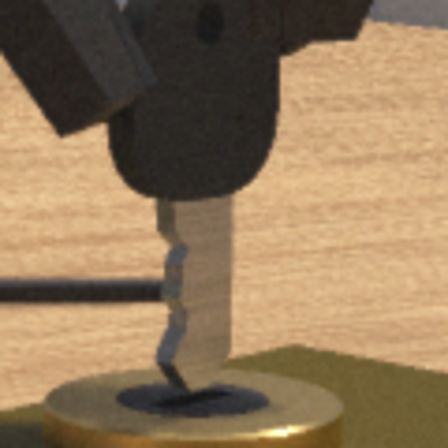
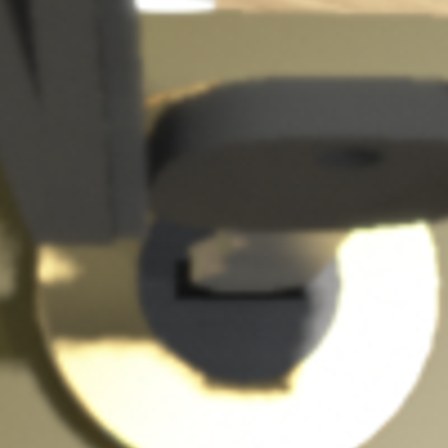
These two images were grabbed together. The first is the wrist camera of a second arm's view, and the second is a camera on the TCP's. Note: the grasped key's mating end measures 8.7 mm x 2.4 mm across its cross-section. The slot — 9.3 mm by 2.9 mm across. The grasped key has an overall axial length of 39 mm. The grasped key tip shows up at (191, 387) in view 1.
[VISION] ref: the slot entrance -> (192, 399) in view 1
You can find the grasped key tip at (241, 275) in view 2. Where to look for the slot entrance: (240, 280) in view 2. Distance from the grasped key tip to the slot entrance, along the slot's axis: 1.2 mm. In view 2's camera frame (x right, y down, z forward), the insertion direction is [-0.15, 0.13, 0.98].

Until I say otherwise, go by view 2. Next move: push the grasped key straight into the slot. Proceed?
Yes. It's lined up and straight, so guide it straight in.
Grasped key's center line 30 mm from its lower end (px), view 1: (195, 72)
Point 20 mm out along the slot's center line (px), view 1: (195, 192)
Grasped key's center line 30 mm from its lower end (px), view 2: (331, 152)
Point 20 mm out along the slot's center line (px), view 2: (295, 205)
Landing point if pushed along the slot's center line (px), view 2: (238, 279)
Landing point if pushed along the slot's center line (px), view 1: (190, 399)
